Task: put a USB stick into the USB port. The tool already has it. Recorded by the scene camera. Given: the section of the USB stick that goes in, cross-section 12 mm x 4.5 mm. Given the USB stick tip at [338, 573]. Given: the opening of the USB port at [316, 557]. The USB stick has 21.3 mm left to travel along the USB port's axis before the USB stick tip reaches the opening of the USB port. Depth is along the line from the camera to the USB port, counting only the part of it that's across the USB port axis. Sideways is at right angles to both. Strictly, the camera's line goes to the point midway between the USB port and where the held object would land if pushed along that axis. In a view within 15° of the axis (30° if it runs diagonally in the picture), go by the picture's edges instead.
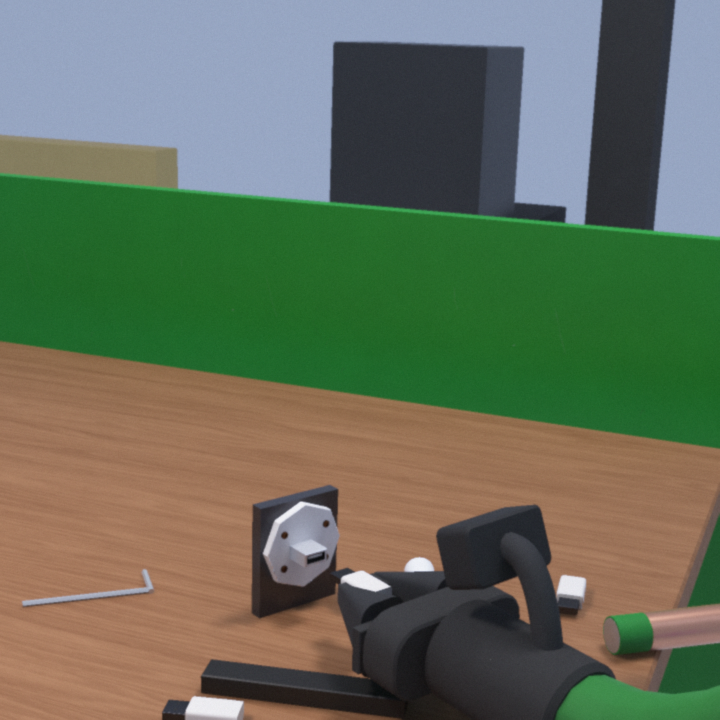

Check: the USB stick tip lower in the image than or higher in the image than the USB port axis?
Lower
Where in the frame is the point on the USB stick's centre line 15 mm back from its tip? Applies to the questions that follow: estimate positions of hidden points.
[355, 583]
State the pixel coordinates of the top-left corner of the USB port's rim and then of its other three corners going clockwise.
[307, 556], [325, 551], [324, 559], [306, 564]
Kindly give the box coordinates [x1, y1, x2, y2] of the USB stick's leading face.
[329, 567, 347, 580]
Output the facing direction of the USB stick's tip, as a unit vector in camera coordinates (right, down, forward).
[-0.60, -0.21, 0.77]
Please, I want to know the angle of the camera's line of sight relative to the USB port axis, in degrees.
43
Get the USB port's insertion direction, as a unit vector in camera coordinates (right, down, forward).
[-0.62, -0.22, 0.75]
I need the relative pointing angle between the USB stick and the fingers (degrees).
2
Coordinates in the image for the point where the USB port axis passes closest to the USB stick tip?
[339, 571]
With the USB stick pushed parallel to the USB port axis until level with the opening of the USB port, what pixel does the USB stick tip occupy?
[315, 560]
